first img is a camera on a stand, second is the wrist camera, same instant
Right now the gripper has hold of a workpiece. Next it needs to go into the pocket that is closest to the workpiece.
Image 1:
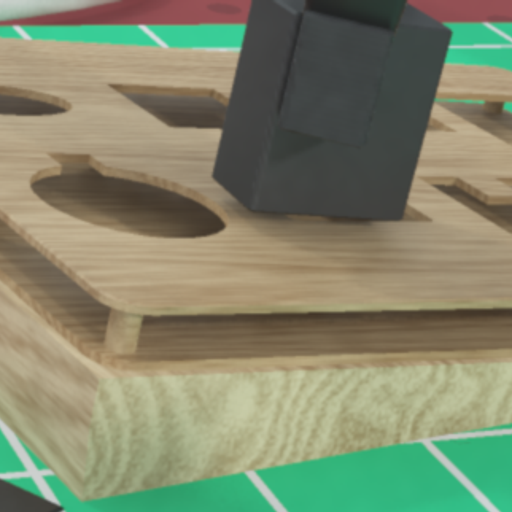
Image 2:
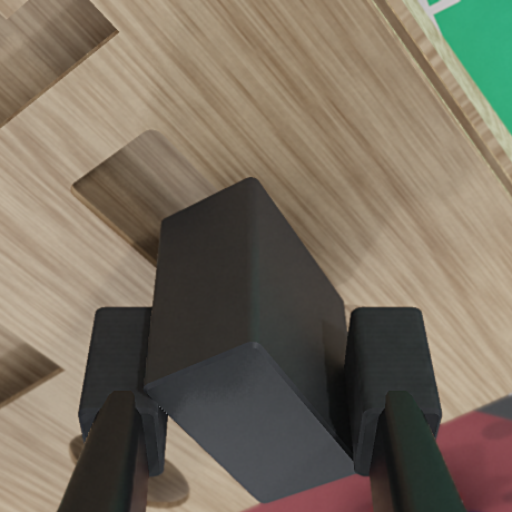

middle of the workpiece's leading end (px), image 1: [306, 200]
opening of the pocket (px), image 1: [338, 203]
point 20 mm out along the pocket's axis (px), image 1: [364, 98]
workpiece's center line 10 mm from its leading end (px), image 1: [319, 146]
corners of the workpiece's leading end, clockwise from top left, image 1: [212, 178], [358, 189], [400, 221], [250, 211]
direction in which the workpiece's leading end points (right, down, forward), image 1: [-0.20, 0.89, 0.41]
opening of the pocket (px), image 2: [178, 224]
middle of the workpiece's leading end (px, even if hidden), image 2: [256, 263]
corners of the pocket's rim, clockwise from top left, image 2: [65, 188], [153, 125], [284, 257], [199, 306]
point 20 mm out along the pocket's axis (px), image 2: [171, 311]
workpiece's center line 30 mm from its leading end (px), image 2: [258, 404]
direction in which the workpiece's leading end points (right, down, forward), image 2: [0.00, -0.71, 0.70]
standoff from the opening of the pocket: 2.9 mm
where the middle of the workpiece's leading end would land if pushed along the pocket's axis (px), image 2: [256, 251]
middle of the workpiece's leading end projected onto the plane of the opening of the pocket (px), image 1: [302, 215]
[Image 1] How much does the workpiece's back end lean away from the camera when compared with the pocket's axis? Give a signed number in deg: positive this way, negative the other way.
0
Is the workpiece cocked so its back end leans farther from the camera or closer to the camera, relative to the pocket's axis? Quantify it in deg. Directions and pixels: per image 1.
0°
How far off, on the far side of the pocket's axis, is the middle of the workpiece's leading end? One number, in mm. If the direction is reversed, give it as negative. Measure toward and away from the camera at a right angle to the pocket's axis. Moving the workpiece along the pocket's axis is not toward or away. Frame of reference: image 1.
-12.5
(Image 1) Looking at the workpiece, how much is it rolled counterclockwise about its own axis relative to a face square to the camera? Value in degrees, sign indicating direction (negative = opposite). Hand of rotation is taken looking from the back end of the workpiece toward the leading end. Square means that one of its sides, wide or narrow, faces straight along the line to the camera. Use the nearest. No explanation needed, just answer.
31
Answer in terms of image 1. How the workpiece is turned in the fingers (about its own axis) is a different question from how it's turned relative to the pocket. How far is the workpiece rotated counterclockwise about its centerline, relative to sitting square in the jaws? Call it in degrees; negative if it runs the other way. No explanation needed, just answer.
31
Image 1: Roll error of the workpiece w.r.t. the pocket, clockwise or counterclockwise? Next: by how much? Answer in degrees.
clockwise, 7°
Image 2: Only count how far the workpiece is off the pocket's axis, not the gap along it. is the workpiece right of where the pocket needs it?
yes
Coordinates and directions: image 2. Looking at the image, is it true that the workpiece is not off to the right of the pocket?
No
